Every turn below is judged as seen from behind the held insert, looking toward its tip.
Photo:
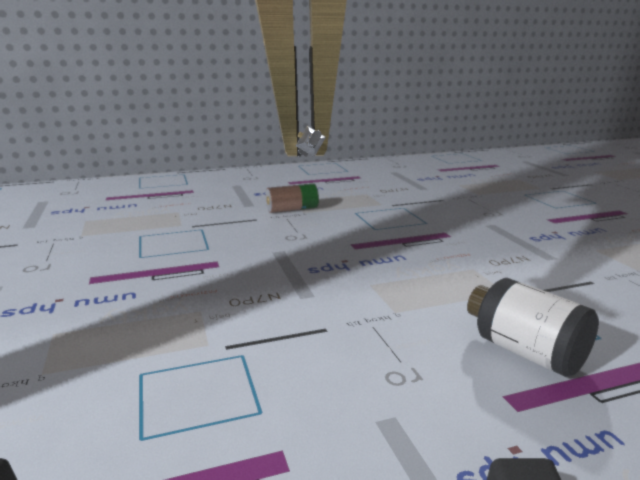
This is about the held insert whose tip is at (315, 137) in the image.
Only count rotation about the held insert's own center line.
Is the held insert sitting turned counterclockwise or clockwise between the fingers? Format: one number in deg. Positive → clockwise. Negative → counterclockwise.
-32
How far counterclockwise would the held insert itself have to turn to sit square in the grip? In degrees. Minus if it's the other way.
-32
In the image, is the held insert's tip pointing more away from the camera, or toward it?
Toward
